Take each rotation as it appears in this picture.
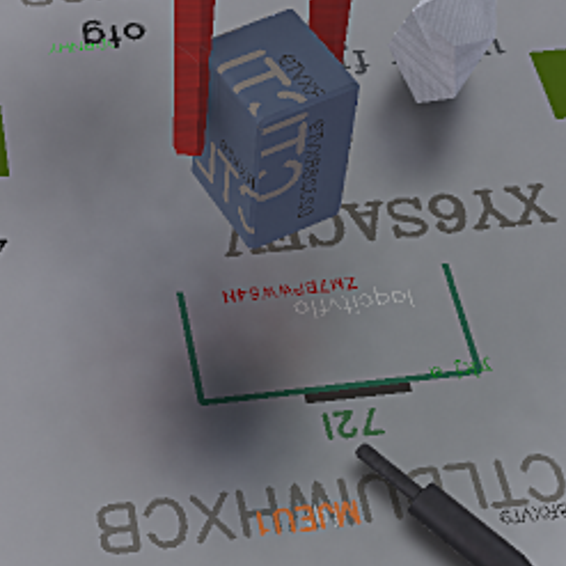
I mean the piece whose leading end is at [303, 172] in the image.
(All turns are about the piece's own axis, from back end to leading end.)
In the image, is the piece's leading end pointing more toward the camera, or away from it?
Toward

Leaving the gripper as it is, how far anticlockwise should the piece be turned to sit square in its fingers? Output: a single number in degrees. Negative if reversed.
-28
